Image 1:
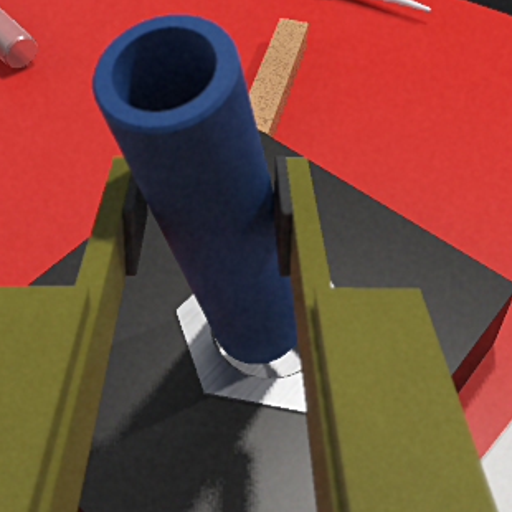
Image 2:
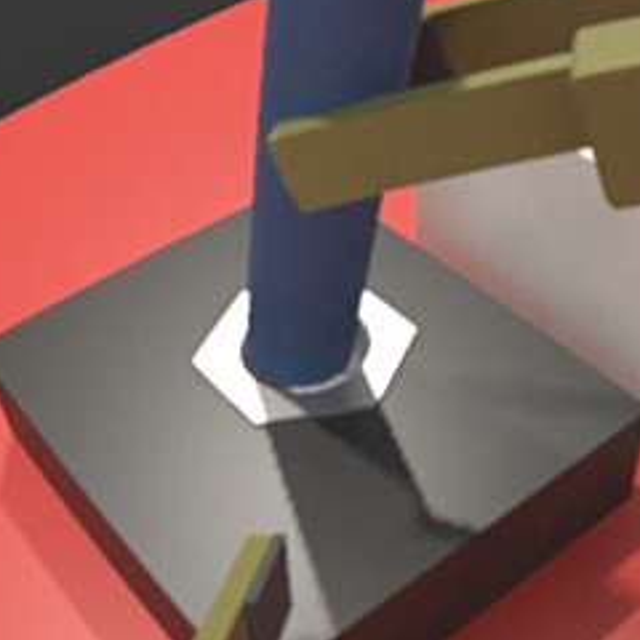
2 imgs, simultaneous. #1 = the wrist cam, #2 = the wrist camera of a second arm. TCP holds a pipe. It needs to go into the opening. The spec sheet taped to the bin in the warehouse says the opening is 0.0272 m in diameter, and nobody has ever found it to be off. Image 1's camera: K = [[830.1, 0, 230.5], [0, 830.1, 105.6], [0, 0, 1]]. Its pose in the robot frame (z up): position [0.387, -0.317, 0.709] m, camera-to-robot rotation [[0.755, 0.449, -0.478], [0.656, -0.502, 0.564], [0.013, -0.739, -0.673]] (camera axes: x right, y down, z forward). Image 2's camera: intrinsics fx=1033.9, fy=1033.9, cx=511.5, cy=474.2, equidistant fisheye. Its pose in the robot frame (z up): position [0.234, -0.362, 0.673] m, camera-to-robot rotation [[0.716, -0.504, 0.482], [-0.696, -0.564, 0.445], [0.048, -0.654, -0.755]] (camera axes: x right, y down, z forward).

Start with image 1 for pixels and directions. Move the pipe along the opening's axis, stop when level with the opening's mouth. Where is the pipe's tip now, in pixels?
(257, 326)

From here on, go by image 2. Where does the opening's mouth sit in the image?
(304, 344)

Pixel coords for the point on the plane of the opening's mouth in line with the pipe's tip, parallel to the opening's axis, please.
(301, 352)

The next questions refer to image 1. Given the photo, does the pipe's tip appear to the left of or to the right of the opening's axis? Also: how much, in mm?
Left, 2.6 mm

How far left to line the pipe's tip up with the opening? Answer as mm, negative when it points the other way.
-2.6

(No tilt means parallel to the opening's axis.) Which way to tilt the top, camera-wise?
Away from the camera.

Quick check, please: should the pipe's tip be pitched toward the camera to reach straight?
Yes

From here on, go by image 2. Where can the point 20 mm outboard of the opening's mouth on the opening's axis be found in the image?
(295, 269)

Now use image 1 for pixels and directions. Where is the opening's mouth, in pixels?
(268, 326)

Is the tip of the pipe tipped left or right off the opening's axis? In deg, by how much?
Right, 9°

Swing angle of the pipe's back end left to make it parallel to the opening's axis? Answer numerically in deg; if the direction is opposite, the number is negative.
-9

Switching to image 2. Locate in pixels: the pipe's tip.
(300, 341)

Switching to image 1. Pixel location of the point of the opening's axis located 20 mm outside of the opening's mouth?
(271, 278)

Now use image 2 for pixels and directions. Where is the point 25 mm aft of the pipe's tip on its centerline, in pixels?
(308, 263)

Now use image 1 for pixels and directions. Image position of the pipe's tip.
(258, 318)

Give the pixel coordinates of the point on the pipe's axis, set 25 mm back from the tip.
(242, 277)

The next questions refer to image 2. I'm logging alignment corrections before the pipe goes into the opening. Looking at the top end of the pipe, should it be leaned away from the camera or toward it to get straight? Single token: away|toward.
away
